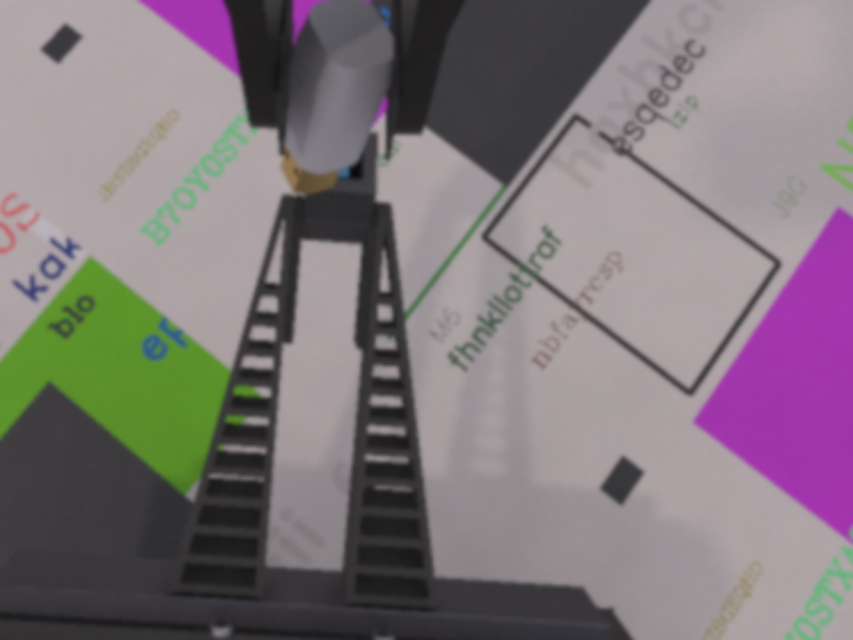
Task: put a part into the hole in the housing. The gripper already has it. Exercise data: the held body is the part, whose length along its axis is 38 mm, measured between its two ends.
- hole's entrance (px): (343, 160)
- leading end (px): (304, 175)
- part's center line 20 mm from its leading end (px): (327, 107)
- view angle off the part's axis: 34.3°
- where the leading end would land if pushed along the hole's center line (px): (301, 200)
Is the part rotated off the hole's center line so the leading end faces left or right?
left
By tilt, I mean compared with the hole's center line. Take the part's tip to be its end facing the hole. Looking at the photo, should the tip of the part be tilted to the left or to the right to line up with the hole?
To the right.
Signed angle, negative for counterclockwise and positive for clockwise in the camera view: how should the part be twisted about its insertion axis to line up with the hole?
28.3°
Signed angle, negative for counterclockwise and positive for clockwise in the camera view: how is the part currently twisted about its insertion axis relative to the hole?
-28.3°
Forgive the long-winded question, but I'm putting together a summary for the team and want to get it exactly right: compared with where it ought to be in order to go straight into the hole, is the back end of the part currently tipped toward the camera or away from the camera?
Away
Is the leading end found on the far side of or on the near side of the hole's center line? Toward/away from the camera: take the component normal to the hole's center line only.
near side
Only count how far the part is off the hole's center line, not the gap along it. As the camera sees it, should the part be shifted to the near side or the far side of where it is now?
the far side
